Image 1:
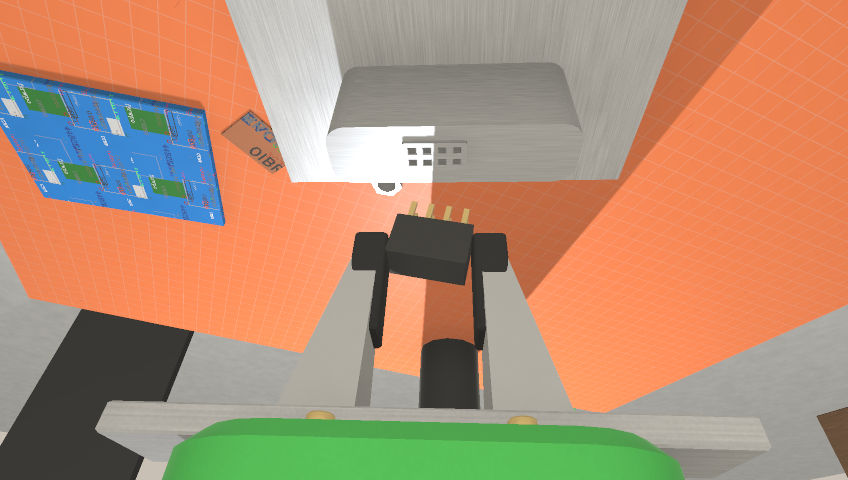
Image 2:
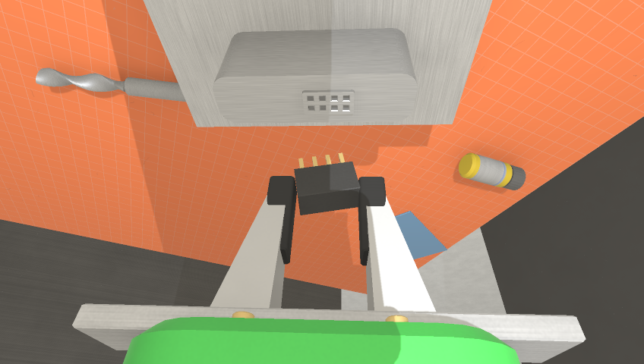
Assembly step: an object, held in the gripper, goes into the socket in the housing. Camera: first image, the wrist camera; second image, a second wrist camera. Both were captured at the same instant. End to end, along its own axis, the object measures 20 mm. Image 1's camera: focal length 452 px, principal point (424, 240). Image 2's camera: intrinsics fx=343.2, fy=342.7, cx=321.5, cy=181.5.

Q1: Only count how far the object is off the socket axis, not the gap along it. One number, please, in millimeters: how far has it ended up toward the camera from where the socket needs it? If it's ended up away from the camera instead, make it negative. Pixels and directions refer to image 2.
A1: -5 mm

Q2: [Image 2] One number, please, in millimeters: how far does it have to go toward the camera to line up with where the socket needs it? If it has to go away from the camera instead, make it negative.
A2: +5 mm

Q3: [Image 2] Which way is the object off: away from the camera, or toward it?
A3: away

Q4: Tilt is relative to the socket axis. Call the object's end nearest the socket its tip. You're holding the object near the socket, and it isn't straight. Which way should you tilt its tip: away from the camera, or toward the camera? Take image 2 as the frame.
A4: toward

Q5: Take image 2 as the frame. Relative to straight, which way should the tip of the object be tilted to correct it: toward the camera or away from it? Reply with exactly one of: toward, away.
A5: toward

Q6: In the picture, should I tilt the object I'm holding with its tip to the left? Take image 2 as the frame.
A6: No

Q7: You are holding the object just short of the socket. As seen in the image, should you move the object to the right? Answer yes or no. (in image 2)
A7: Yes

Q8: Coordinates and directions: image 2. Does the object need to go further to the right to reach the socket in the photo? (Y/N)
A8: Y
